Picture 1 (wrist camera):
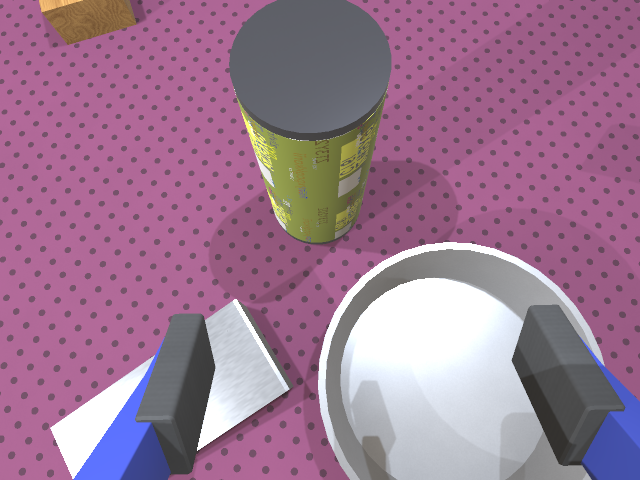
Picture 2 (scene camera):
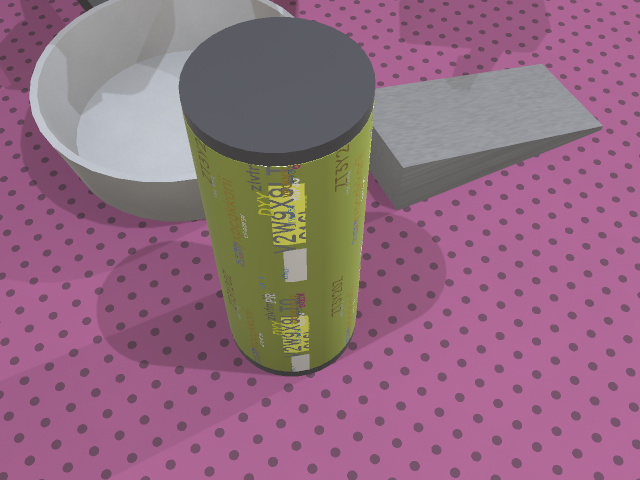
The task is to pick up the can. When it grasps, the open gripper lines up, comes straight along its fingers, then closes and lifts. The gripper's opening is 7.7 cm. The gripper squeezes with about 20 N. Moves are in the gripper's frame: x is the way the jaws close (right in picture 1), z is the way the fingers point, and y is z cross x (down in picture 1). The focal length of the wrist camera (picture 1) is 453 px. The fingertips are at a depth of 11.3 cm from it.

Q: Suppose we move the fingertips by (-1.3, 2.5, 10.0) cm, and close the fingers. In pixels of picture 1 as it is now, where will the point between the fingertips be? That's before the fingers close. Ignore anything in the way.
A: (314, 216)

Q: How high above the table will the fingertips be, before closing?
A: 6.1 cm

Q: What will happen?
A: It slips out as the fingers close.

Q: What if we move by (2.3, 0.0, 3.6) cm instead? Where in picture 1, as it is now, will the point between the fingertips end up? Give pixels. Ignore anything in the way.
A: (427, 251)

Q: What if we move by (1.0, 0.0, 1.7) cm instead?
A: (394, 291)

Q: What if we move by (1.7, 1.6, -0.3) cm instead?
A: (426, 387)

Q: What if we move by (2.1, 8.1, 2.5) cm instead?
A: (404, 431)

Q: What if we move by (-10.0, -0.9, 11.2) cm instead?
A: (116, 141)

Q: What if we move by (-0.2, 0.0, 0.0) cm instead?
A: (356, 338)

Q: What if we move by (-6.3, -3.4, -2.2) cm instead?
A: (3, 302)

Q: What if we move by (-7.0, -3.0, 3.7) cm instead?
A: (105, 170)
